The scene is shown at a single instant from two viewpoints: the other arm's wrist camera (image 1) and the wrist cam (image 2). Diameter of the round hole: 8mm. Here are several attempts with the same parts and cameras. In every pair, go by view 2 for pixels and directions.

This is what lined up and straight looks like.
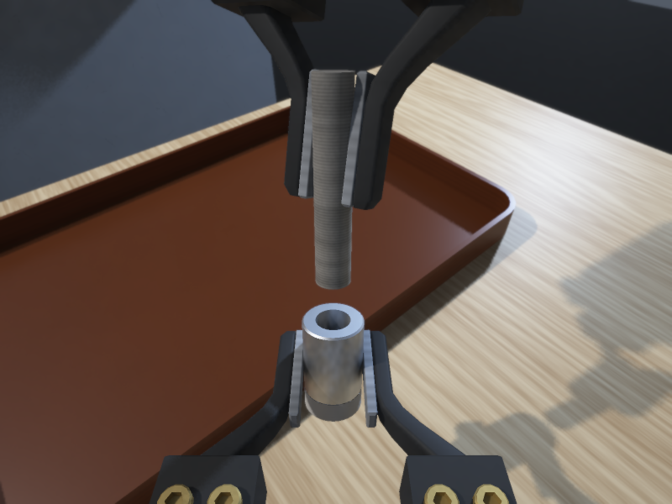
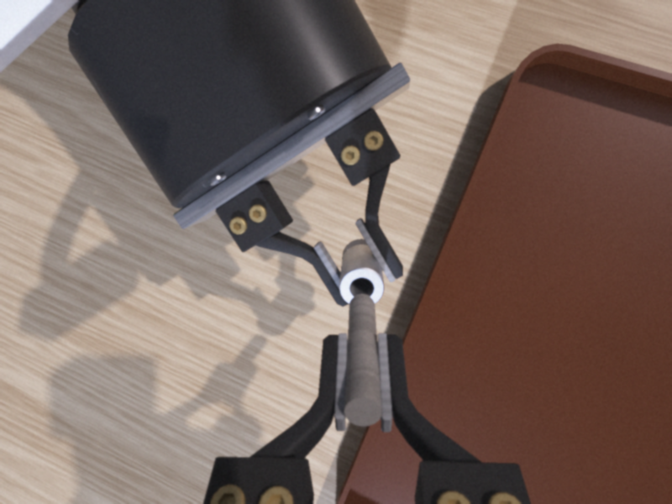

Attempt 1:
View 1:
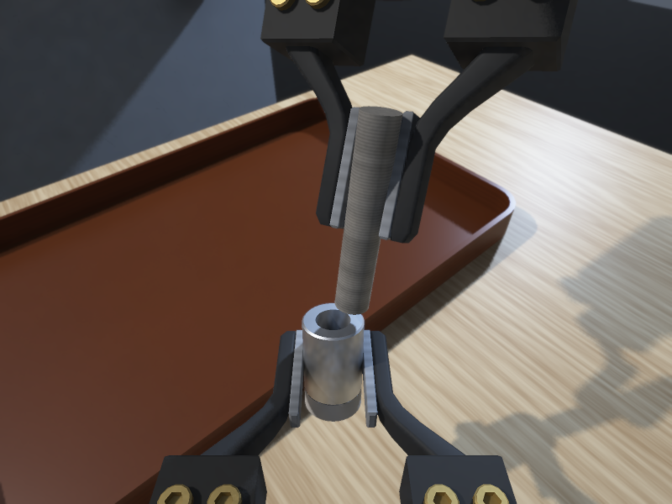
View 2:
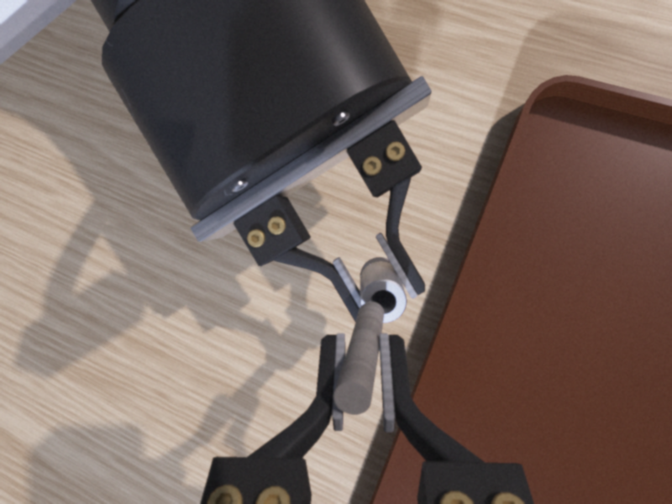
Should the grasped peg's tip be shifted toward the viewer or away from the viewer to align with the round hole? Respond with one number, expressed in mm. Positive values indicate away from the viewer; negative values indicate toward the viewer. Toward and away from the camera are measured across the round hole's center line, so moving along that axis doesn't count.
-1.5

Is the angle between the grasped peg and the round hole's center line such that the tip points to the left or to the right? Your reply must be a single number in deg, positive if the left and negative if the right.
-7

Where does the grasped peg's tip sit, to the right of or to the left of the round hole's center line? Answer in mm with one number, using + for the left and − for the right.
3.8

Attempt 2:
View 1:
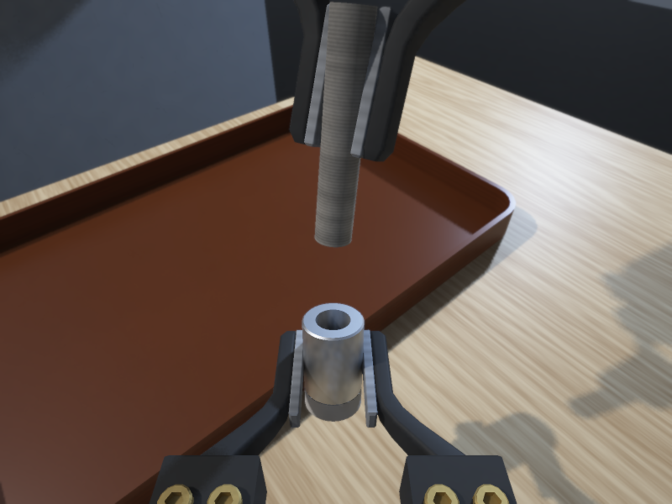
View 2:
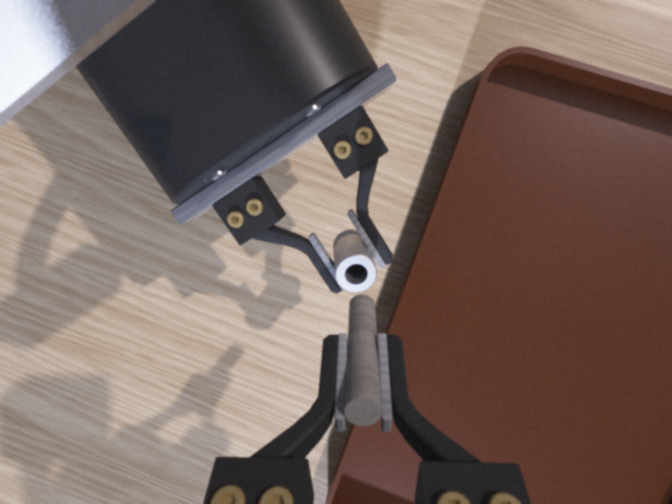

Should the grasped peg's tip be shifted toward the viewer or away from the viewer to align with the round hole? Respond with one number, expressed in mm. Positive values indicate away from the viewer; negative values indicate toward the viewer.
0.0

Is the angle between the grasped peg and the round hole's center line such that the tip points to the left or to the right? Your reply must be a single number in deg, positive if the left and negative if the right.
-5

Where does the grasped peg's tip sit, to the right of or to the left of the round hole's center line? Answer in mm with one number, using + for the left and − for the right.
0.0
